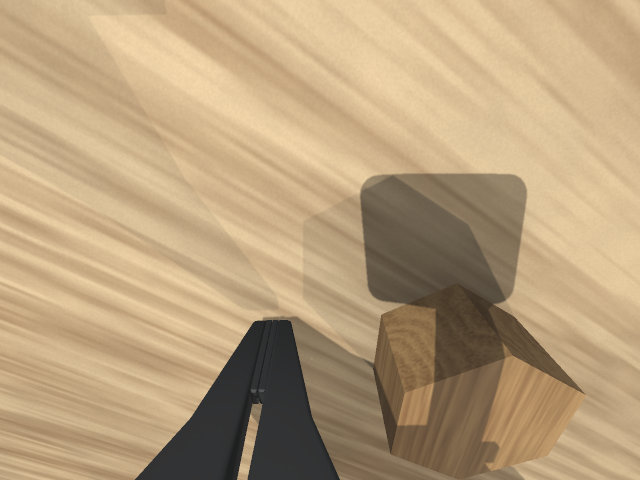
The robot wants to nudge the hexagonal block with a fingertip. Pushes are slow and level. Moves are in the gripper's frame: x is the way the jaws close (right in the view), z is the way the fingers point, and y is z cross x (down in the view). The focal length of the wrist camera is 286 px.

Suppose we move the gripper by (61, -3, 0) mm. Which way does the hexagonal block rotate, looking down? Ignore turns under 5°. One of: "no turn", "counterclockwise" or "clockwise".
clockwise

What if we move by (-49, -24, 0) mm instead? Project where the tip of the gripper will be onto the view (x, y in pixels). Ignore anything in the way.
(120, 273)

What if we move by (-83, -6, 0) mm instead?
(42, 317)
